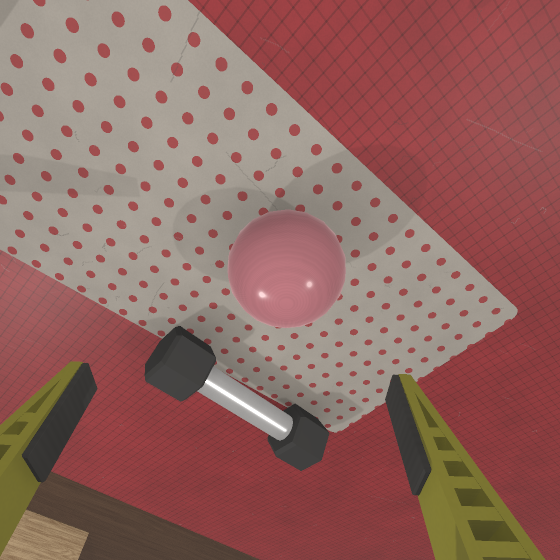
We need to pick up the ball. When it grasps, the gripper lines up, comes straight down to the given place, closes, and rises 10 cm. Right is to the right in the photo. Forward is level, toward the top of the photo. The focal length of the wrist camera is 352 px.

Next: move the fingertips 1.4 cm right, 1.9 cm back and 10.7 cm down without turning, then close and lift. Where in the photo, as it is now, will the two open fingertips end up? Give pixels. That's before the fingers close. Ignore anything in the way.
[209, 259] and [363, 266]

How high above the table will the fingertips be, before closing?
4.5 cm

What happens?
It's held firmly, and lifts cleanly.

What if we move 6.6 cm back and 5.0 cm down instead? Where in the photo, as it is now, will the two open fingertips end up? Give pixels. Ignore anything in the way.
[172, 389] and [344, 396]

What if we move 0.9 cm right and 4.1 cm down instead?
[161, 298] and [385, 307]
